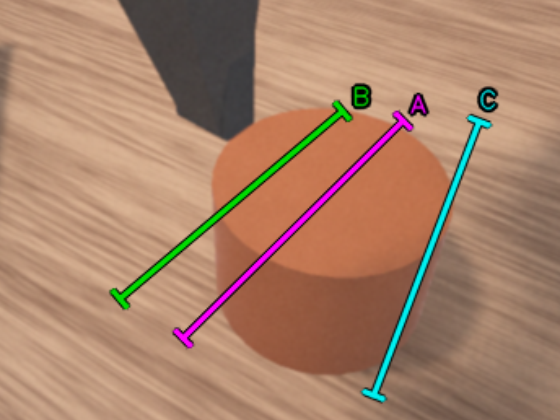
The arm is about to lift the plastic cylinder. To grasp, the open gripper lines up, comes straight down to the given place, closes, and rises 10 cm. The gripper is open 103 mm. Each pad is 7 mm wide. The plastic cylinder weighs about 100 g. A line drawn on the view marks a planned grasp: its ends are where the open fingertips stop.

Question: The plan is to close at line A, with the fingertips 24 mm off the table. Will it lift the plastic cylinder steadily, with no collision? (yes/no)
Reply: yes
